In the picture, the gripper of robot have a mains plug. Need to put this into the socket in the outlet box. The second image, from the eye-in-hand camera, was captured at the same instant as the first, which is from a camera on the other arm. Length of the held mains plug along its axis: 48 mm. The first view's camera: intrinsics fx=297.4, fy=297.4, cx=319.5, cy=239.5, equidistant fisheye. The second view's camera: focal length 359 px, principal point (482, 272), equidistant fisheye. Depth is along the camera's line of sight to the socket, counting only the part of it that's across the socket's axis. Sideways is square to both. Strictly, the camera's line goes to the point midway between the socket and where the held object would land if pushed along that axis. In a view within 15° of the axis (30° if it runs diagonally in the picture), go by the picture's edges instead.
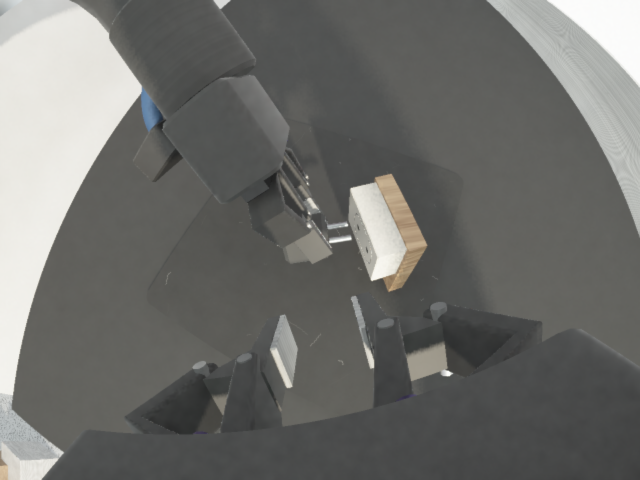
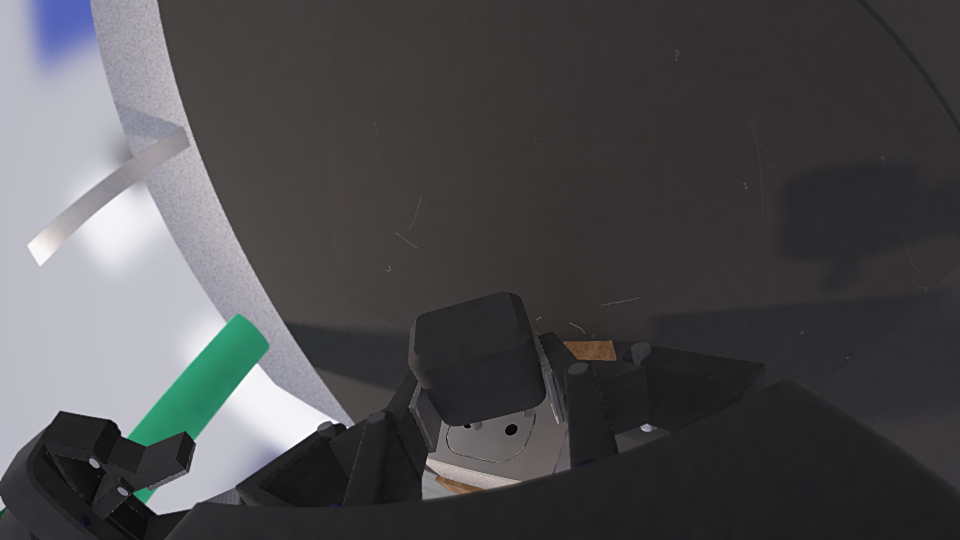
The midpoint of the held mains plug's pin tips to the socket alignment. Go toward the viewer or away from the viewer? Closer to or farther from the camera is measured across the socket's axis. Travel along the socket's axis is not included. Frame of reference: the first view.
toward
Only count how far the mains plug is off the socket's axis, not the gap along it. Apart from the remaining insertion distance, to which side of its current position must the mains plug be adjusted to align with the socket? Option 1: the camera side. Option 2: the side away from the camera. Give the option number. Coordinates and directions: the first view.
1
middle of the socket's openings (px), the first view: (362, 238)
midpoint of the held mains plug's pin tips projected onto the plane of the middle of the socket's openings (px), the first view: (358, 228)
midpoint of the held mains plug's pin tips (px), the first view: (349, 230)
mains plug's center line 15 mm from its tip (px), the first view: (329, 233)
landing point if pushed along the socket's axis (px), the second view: (510, 429)
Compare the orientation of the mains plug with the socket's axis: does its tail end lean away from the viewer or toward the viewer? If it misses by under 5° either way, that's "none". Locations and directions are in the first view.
away
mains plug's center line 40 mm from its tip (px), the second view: (471, 343)
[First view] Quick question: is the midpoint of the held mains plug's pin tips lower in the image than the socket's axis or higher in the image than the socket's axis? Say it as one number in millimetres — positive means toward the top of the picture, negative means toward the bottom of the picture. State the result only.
+8
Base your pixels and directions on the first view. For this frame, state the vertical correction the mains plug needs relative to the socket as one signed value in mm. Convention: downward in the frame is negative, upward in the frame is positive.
-8 mm
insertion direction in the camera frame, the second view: [0.40, 0.77, 0.49]
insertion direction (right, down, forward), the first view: [0.96, -0.26, 0.08]
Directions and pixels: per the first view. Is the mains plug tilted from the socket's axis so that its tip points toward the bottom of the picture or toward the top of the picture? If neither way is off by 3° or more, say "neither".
down
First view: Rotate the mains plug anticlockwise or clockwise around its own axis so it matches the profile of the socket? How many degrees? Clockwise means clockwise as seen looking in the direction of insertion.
clockwise, 30°
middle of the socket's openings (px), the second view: (489, 426)
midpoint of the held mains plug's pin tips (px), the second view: (503, 419)
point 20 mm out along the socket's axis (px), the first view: (335, 245)
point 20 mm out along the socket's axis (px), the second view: (466, 397)
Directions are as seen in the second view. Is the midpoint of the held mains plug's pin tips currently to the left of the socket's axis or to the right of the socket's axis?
right
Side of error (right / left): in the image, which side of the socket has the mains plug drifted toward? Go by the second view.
Right
